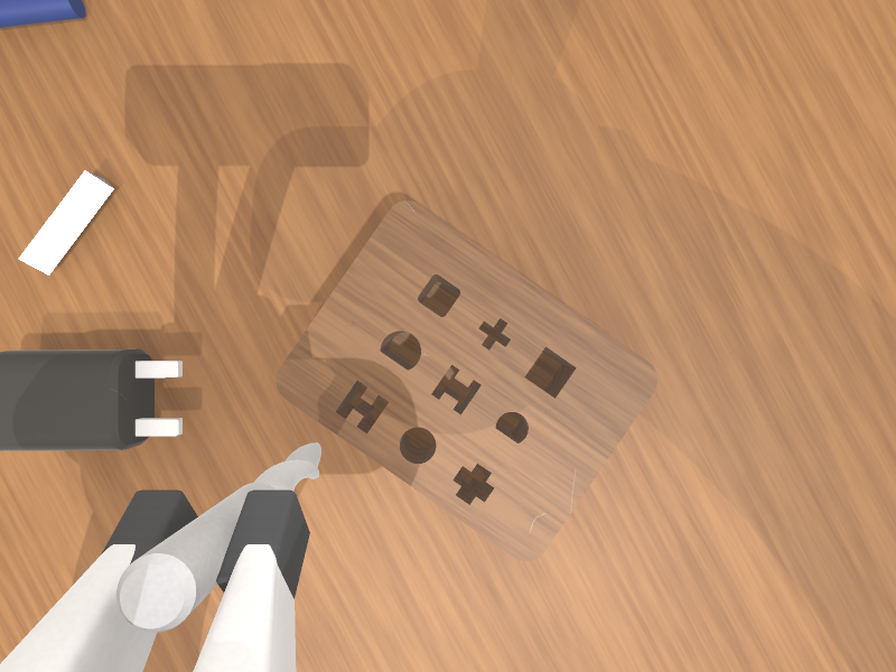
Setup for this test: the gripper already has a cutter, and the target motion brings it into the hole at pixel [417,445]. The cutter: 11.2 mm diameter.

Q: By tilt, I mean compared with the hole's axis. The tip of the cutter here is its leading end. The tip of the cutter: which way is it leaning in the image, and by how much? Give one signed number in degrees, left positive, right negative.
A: 2.7°

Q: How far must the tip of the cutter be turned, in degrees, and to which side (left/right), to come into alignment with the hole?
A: 2.7 degrees, right

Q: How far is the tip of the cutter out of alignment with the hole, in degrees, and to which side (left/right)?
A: 2.7 degrees, left

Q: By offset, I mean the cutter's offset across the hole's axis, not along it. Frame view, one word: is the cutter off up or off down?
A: down

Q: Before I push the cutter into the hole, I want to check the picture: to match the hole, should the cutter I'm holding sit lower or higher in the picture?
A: higher

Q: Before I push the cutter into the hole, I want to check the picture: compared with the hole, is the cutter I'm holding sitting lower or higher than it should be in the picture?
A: lower

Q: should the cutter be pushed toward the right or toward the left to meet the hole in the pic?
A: toward the right

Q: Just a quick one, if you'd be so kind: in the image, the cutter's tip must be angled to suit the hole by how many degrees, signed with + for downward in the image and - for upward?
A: -1.9°
